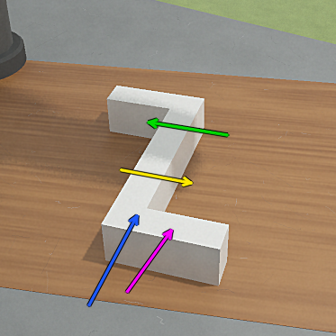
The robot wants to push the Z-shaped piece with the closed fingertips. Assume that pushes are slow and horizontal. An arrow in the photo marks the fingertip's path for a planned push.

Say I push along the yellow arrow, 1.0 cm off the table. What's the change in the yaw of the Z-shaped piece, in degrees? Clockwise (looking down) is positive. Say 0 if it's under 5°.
0
